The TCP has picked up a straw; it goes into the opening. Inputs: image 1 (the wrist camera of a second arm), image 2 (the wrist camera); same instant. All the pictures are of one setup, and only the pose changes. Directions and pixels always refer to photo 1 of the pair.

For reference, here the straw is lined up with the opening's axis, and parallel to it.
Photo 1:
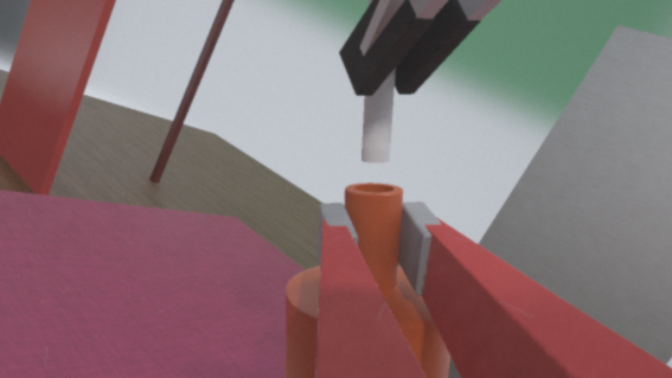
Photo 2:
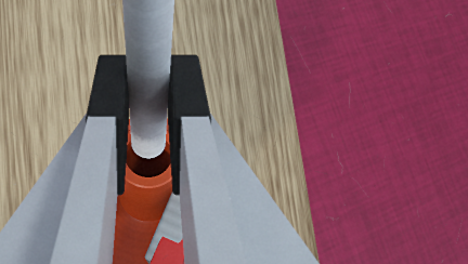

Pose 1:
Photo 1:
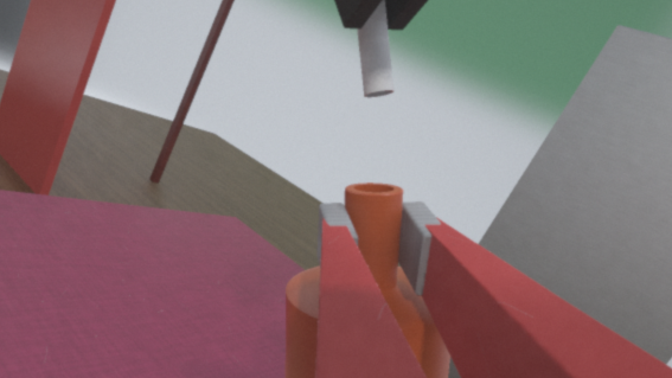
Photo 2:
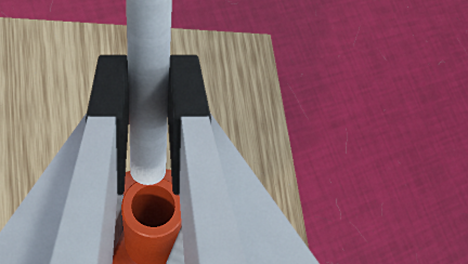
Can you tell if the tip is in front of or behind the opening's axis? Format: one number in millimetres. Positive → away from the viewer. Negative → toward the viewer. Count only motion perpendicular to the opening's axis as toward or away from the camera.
-2.3

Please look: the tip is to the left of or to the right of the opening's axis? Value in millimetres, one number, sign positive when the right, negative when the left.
0.0

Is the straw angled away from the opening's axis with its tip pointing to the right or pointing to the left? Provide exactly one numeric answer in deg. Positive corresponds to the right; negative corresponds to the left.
9

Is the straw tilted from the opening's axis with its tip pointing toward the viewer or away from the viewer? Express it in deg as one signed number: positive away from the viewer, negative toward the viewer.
-12
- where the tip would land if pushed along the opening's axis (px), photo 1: (373, 189)

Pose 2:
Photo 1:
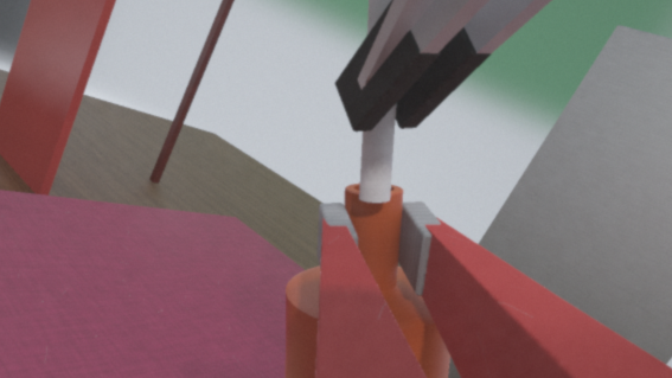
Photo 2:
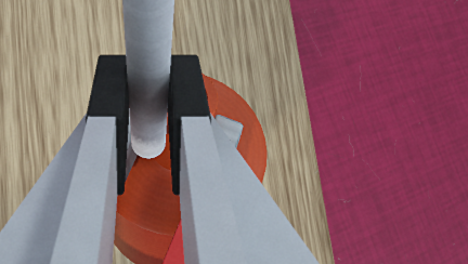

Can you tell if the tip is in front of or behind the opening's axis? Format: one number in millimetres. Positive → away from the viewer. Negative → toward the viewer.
-15.5

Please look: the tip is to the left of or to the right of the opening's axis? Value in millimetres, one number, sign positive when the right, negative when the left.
0.4

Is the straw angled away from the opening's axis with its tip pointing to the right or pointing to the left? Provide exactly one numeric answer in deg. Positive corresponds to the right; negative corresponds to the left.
0

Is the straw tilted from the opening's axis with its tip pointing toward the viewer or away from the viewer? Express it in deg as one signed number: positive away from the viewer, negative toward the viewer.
0
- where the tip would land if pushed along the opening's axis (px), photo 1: (374, 199)

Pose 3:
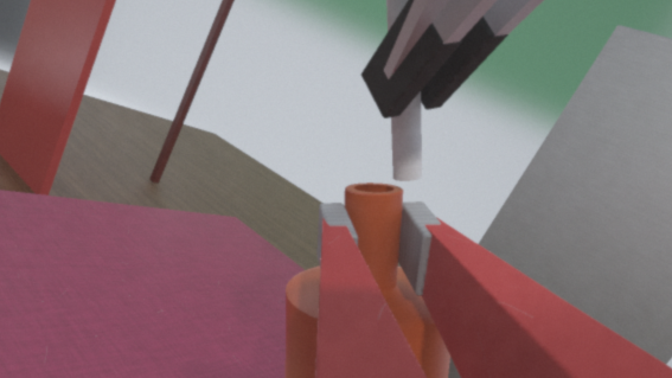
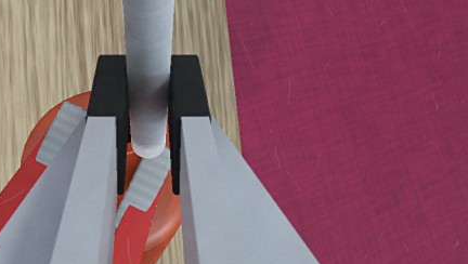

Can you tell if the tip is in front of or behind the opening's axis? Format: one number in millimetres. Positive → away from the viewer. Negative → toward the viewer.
-0.8

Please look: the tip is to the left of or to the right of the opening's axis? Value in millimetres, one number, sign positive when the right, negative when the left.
9.7

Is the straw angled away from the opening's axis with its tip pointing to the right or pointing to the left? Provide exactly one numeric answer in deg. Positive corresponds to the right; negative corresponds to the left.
6

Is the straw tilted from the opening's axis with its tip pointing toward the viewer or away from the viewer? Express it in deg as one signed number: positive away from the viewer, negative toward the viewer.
4
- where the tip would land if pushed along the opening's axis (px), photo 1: (406, 189)

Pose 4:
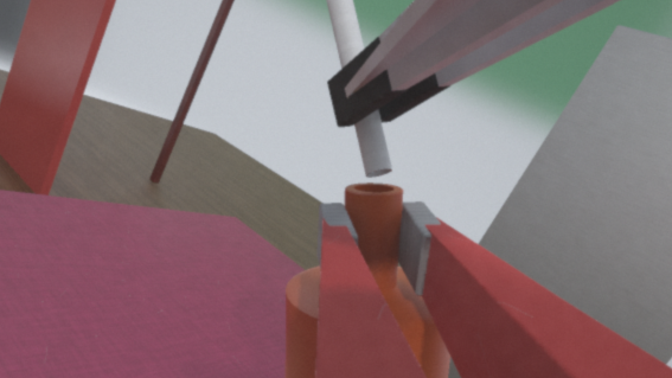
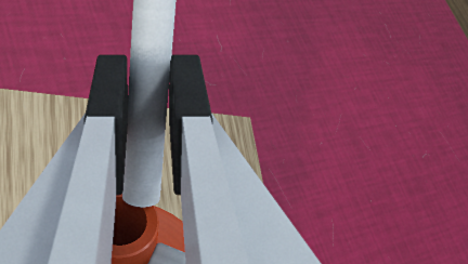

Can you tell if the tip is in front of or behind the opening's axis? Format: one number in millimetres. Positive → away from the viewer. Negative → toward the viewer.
5.8

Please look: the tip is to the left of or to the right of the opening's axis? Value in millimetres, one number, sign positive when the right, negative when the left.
1.3

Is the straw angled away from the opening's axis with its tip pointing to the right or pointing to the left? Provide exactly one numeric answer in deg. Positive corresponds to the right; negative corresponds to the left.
15

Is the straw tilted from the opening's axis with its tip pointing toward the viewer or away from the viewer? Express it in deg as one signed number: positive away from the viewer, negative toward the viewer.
-24
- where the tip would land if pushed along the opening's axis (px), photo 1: (378, 184)

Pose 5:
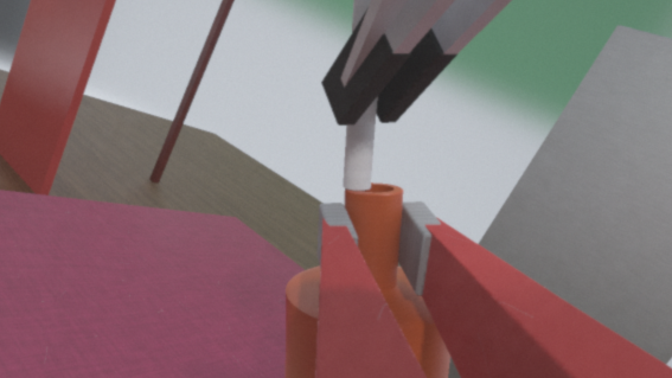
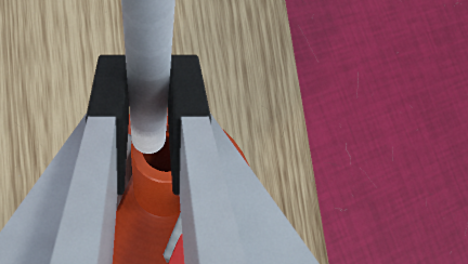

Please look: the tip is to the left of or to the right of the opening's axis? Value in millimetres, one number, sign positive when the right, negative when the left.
-5.2

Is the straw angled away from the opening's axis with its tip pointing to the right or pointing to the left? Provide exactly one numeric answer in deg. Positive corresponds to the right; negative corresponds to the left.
-1

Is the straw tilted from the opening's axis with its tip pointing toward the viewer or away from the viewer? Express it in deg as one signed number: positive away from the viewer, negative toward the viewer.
2
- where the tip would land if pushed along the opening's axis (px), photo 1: (356, 187)
